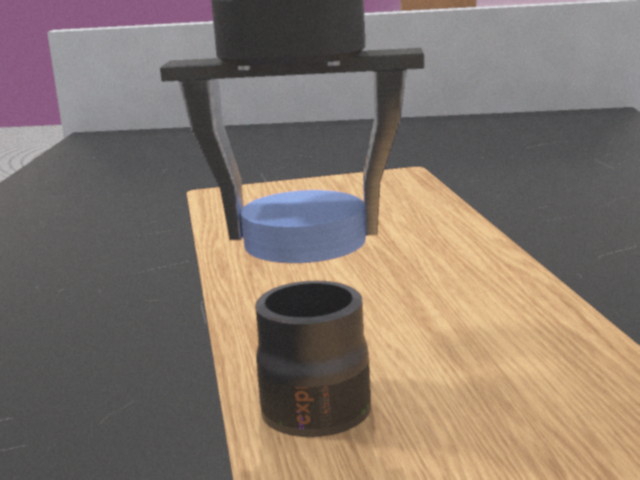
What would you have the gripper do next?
It's lined up and straight, so slide it straight on.
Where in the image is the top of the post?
(308, 299)
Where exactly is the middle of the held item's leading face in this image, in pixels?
(304, 242)
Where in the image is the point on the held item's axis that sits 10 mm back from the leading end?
(303, 219)
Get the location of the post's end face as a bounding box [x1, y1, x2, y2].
[257, 280, 360, 320]
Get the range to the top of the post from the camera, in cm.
39.4 cm
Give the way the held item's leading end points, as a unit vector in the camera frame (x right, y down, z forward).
[0.06, 0.94, 0.33]
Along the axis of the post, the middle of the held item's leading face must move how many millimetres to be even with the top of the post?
26.4 mm
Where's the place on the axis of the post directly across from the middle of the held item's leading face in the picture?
(304, 242)
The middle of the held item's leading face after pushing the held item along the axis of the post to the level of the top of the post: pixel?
(308, 299)
